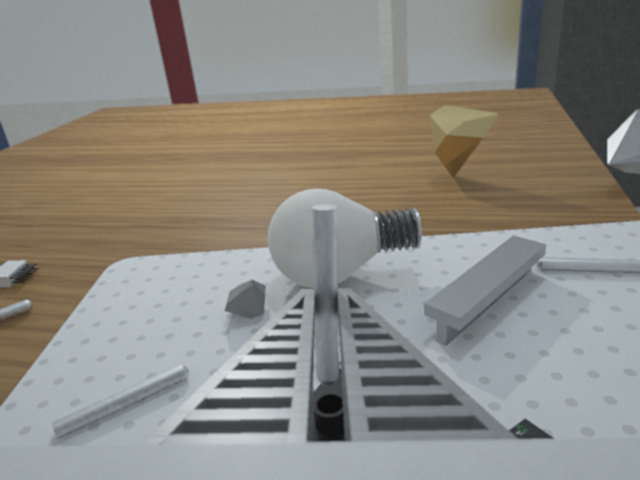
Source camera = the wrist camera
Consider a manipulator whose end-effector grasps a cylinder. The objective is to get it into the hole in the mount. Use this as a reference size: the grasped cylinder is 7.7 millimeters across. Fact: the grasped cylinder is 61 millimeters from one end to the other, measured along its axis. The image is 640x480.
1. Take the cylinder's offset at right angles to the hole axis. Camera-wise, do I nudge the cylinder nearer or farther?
nearer
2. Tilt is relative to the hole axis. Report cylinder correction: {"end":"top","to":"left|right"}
{"end":"top","to":"left"}
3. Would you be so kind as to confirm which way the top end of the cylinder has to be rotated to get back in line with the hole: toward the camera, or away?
Toward
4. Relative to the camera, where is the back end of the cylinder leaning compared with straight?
Away from the camera
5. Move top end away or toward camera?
toward
